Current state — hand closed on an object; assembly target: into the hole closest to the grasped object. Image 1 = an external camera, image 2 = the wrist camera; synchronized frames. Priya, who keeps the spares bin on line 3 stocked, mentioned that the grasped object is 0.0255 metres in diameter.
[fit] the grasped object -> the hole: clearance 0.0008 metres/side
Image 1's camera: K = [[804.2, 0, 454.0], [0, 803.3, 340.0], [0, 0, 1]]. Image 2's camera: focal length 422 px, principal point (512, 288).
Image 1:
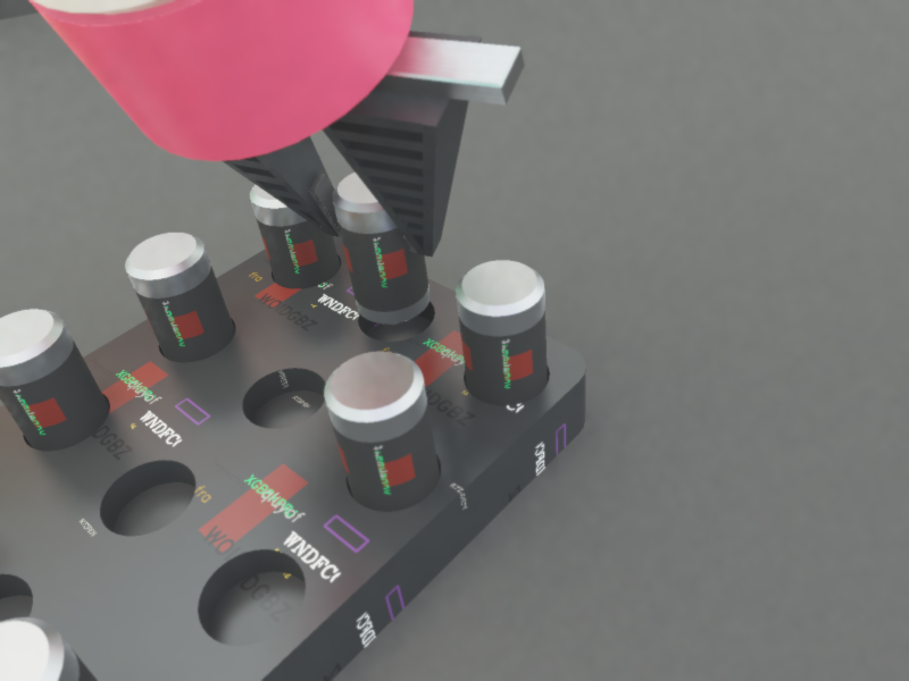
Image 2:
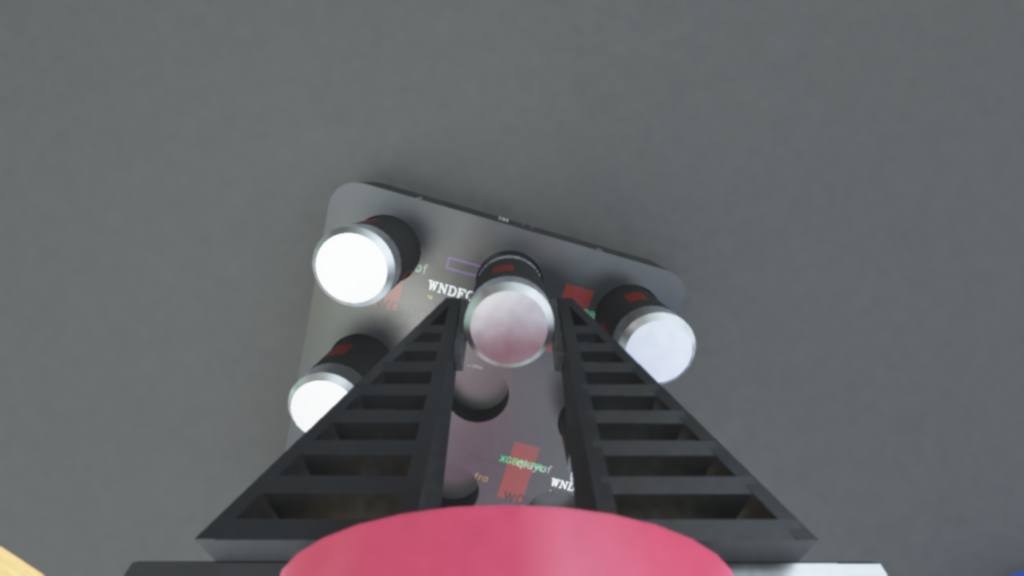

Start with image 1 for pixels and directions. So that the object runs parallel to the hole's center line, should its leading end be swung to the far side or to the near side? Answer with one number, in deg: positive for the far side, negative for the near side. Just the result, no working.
0
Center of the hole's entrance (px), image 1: (396, 315)
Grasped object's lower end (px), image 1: (394, 304)
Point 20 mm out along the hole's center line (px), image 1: (387, 269)
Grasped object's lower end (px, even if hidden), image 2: (509, 287)
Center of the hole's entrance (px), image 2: (509, 284)
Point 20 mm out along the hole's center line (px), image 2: (509, 297)
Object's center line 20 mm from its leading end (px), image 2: (509, 301)
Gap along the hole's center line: 5.2 mm
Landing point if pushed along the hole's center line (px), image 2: (509, 284)
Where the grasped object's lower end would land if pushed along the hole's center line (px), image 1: (396, 315)
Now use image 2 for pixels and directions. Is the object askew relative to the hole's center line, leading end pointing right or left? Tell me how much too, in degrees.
0 degrees
